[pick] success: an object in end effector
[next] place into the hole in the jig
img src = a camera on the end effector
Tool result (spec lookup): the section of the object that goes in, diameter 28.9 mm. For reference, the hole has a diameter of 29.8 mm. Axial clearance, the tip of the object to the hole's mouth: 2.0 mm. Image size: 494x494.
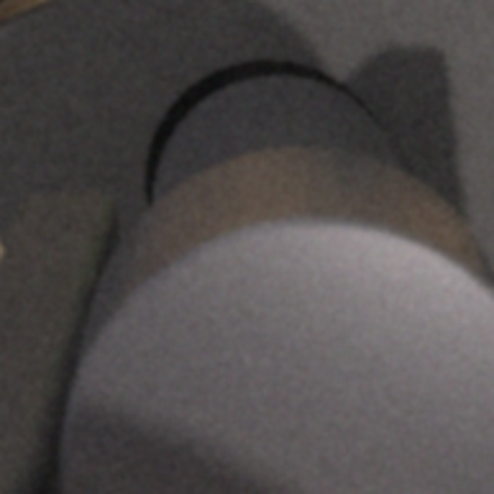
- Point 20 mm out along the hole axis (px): [251, 230]
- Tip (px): [277, 195]
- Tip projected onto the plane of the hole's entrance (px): [279, 191]
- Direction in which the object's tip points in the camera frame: [-0.12, -0.11, 0.99]
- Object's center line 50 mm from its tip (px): [300, 359]
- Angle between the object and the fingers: 24.0°
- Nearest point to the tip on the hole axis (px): [267, 186]
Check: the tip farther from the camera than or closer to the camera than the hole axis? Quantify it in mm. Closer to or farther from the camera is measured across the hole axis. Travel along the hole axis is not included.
Farther, 0.6 mm
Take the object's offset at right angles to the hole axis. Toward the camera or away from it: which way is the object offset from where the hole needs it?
Away
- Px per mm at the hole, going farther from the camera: 8.2
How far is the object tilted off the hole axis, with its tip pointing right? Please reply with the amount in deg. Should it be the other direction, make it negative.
-7.2
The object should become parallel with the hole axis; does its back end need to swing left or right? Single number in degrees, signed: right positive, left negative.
-7.2
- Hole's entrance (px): [269, 182]
